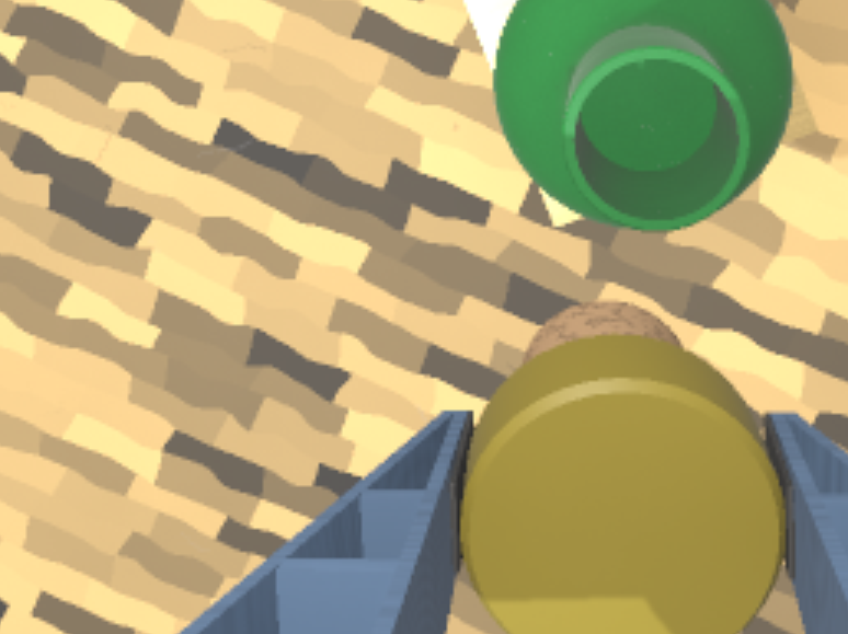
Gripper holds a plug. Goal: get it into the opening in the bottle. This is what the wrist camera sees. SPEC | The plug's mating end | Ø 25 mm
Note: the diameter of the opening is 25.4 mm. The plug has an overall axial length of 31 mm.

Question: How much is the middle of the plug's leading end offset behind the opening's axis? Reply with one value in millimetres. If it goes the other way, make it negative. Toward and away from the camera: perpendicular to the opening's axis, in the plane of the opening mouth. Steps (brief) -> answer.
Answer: Leading end at [605, 381], opening at [656, 140]
Gap along the axis ≈ 18.7 mm
Pushed straight in, it lands at [604, 324]
Its miss has a component of 180.8 px away from the viewer
Scale that way ≈ 6.31 px/mm
Offset = 180.8 / 6.31 = 28.7 mm
Final answer: 28.7
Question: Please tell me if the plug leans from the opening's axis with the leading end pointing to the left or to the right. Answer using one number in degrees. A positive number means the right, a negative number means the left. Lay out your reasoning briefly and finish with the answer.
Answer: Leading end at [605, 381]
30 mm back along its center line: [623, 532]
If it were straight, that would be at [606, 514]
The difference has a component of 15.1 px to the right
At about 9.35 px/mm, that's 15.1 / 9.35 = 1.6 mm
Its rear end leans asin(1.6 / 30) = 3° that way, so its leading end points to the left
Final answer: -3
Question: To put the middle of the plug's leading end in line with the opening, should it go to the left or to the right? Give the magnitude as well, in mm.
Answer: Right, 10.5 mm
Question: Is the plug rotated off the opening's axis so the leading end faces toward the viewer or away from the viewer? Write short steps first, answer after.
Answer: If it were straight, the plug would be seen about 26° from end-on
It's seen about 30° from end-on
Its rear end leans 30 - 26 = 4° away from the viewer, so its leading end points toward the viewer
Final answer: Toward
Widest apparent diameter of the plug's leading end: 171 px
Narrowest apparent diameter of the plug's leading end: 159 px
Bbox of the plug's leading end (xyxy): [520, 300, 690, 460]
